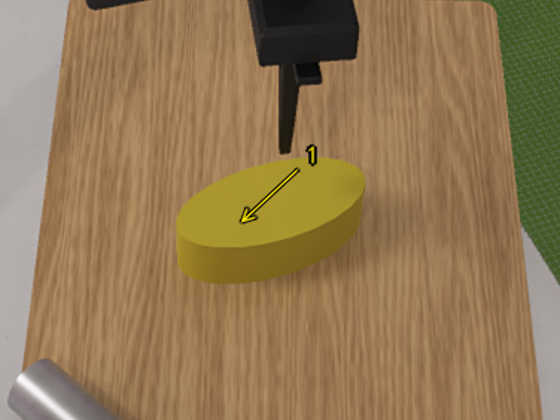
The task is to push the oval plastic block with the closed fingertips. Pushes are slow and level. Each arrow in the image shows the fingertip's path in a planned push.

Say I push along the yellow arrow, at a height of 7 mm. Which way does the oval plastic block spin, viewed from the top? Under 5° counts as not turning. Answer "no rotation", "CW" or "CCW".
CCW
